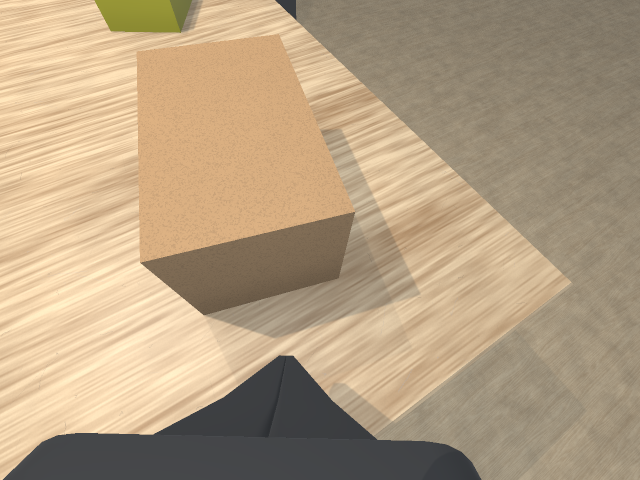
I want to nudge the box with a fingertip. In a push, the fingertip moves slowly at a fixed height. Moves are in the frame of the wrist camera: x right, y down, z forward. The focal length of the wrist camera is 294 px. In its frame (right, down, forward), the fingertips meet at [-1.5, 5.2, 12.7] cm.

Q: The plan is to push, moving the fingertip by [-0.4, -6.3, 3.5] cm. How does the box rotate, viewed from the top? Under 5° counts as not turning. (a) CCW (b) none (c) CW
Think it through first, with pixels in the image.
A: The push goes from [286, 360] to [286, 220].
In the image, it goes mostly up.
The center of mass is at [242, 170].
The push's line passes right of the center of mass.
Pushing up, right of the center of mass, turns it counterclockwise.
Answer: a

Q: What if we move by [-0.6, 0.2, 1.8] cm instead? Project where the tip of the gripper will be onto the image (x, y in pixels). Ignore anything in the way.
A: [278, 348]

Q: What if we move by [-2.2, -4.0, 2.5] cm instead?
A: [250, 263]

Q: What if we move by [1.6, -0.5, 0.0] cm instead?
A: [322, 348]

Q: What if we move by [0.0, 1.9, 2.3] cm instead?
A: [291, 380]
